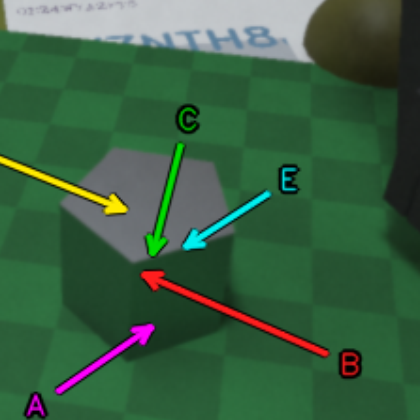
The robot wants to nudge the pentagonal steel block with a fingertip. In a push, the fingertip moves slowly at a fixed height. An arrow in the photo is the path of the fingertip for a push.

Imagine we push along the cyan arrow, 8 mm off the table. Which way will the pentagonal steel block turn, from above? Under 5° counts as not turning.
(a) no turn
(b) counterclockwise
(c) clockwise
a
